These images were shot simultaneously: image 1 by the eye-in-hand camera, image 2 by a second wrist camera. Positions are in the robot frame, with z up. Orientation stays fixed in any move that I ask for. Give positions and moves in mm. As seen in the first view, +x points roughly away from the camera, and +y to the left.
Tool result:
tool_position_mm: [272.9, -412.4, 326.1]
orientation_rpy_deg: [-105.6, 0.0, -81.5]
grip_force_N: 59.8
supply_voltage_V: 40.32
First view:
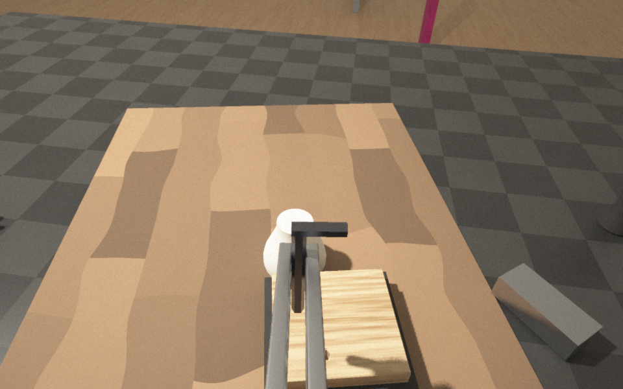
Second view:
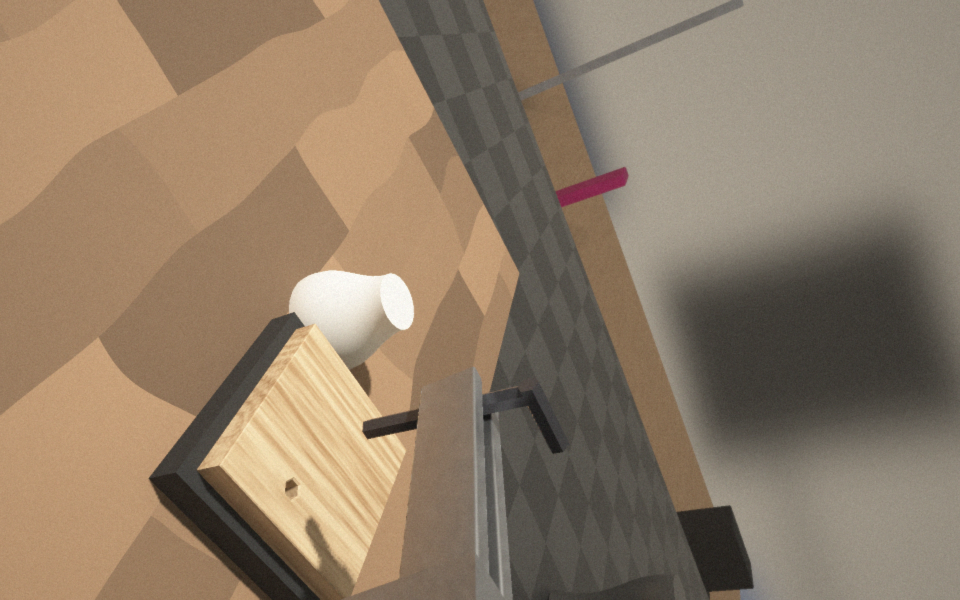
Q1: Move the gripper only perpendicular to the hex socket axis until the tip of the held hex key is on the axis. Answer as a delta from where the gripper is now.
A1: [-0.7, -13.4, 0.0]
